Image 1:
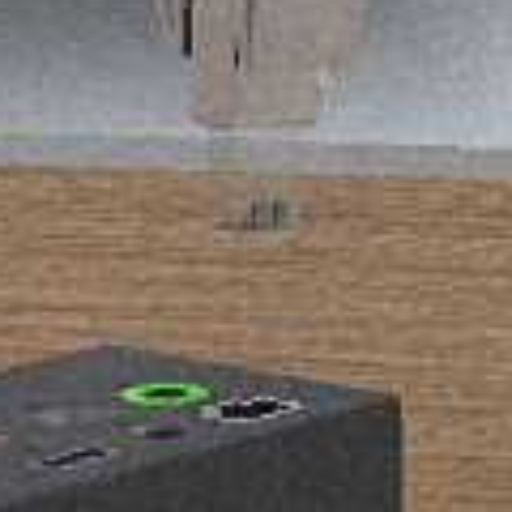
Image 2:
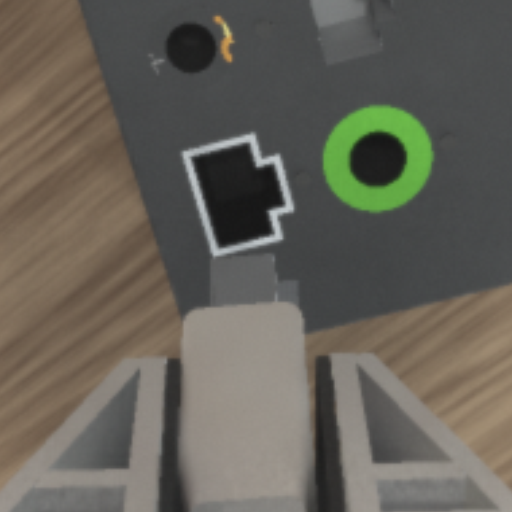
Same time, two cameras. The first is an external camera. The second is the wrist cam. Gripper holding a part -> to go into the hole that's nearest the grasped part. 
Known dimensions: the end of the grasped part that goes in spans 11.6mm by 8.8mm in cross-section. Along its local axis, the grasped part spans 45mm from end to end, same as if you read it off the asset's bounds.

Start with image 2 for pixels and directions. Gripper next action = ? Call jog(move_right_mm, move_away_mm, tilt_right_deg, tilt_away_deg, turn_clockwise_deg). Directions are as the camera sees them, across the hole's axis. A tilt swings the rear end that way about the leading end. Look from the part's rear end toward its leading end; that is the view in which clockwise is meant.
jog(-0.9, -1.2, 1, -3, -10)

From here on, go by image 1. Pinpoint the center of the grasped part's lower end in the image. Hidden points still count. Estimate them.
x=252, y=226

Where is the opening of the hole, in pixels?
x=253, y=410

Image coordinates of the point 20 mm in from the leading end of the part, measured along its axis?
x=257, y=88

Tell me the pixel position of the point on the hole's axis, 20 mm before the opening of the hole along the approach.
x=250, y=275

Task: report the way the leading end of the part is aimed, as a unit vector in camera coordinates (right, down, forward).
[-0.03, 0.97, 0.24]

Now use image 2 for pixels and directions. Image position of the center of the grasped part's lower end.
x=247, y=303

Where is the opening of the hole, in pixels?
x=233, y=196

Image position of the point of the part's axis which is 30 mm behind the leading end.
x=250, y=465

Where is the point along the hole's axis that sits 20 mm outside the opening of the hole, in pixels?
x=236, y=265

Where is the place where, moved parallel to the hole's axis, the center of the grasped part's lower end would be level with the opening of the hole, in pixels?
x=241, y=205

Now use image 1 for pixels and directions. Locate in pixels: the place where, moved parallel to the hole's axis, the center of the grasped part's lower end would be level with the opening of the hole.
x=256, y=408
